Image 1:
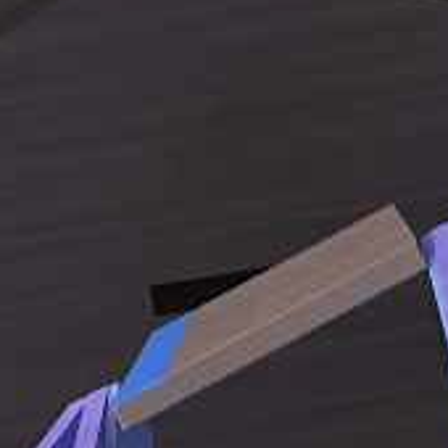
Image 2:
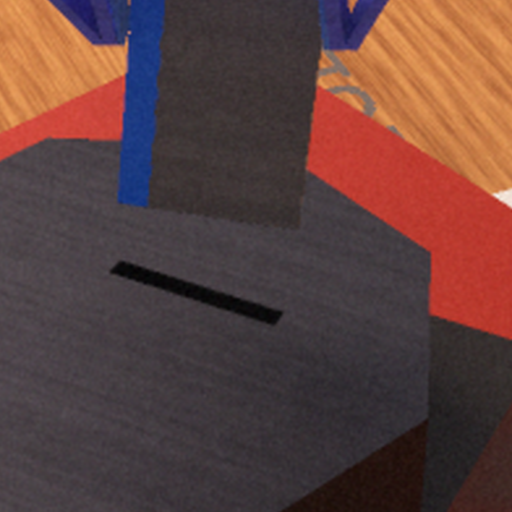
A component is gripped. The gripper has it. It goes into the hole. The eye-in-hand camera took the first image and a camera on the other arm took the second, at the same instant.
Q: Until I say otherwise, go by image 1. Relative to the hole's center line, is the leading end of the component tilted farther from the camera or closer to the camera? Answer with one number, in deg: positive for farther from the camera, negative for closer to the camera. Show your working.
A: If it were straight, the component would be seen about 20° from end-on
It's seen about 7° from end-on
Its tail end leans 20 - 7 = 13° closer to the camera, so its leading end points farther from the camera
Answer: 13
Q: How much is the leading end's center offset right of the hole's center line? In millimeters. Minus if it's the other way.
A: -0.3
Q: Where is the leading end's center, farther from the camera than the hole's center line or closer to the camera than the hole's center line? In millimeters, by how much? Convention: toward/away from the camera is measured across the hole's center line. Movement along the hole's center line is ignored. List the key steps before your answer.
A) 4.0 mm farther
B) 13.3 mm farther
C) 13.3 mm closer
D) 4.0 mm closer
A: Image 1: leading end at (278, 278), hole at (281, 280)
Image 2: leading end at (208, 213), hole at (195, 292)
Let g be the gap along the axis, d the offset away from image 1's camera, and s the offset to the right in image 1
s ≈ -0.3 mm
In image 1 it looks -0.2 mm out along the axis: 0.34 g + 0.94 d = -0.2
In image 2 it looks 10.2 mm out along the axis: 0.77 g - 0.52 d - 0.37 s = 10.2
Solving: g = 10.4 mm, d = -4.0 mm
Answer: D
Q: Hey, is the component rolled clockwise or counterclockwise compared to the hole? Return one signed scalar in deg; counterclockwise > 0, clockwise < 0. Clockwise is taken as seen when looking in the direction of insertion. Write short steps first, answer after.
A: Across its leading end, its midline runs from (158, 342) to (398, 213)
Matched to the hole, that would run from (144, 300) to (412, 255)
So it's rolled about 18° counterclockwise
Answer: 18
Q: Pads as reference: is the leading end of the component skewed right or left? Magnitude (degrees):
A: 8 degrees left
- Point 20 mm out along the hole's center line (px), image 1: (287, 366)
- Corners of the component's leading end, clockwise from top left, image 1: (152, 332), (392, 203), (403, 224), (163, 353)
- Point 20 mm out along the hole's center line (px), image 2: (191, 169)
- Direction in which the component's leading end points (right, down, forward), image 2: [-0.10, 0.83, 0.55]
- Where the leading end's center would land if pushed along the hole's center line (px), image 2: (210, 275)
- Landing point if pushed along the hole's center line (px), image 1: (275, 239)
